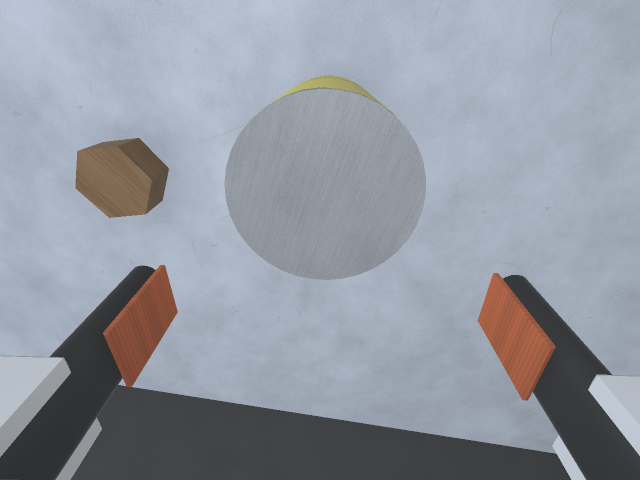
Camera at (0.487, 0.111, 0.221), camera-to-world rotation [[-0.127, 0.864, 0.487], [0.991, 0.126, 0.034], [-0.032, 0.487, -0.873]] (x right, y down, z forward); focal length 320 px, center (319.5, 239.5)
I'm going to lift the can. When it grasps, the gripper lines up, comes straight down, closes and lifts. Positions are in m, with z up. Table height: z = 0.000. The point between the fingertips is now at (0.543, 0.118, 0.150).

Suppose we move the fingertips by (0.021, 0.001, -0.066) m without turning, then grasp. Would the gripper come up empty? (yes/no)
yes
